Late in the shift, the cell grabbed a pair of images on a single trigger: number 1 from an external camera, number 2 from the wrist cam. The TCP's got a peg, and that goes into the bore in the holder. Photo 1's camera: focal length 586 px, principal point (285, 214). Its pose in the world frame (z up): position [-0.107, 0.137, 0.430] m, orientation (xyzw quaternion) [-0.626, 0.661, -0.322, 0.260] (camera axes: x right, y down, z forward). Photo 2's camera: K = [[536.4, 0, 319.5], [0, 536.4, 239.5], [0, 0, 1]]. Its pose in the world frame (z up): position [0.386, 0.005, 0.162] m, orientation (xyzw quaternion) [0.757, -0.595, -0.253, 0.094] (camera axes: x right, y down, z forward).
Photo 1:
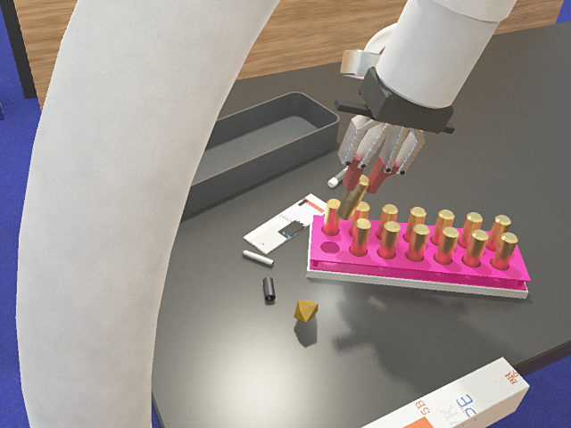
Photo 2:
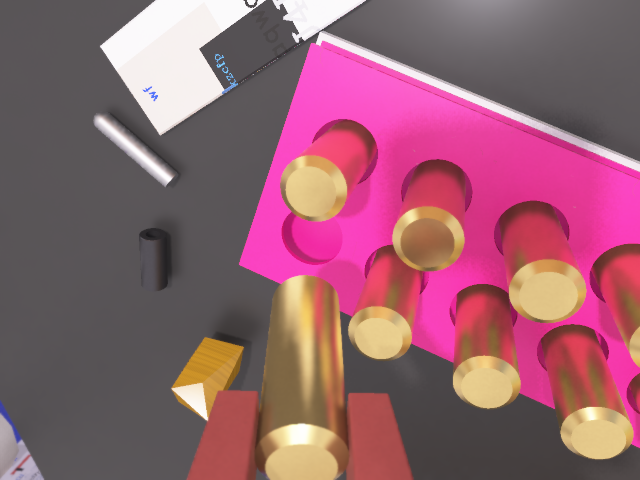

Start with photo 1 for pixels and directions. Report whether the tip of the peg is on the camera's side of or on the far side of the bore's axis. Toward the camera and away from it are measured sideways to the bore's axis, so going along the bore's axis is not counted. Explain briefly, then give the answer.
Photo 1: tip at (342, 216), bore at (330, 247)
Photo 2: tip at (305, 298), bore at (311, 236)
Let g be the gap along the axis, d the offset away from photo 1's camera, and s the offset to the right in photo 1
s ≈ 7.9 mm
In photo 1 it looks 31.9 mm out along the axis: 0.77 g + 0.64 d - 0.01 s = 31.9
In photo 2 it looks 13.0 mm out along the axis: 0.46 g - 0.88 d - 0.11 s = 13.0
Solving: g = 38.1 mm, d = 4.1 mm
Answer: far side

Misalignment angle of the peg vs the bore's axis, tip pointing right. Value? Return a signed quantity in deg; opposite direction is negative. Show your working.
Tip at (342, 216)
30 mm back along its center line: (355, 192)
If it were straight, that would be at (346, 190)
The difference has a component of 8.8 px right
At about 1.07 px/mm, that's 8.8 / 1.07 = 8.2 mm
Its back end leans asin(8.2 / 30) = 16° that way, so its tip points left
Answer: -16

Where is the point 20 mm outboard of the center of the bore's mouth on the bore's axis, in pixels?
(332, 232)

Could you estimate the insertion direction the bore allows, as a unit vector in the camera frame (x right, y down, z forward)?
[-0.06, 0.80, 0.60]

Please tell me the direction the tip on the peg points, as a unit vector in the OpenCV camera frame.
[-0.33, 0.73, 0.59]

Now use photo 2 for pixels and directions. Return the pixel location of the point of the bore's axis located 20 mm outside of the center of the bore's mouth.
(292, 263)

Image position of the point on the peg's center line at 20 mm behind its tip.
(304, 354)

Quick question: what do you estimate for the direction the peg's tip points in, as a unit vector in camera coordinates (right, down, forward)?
[-0.01, -0.49, 0.87]

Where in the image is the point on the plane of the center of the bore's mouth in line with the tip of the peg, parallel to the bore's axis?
(339, 237)

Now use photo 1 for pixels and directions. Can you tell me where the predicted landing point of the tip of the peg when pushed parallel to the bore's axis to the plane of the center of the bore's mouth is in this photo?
(338, 246)

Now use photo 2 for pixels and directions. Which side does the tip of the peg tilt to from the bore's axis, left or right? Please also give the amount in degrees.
15° left

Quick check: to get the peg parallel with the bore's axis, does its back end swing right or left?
left
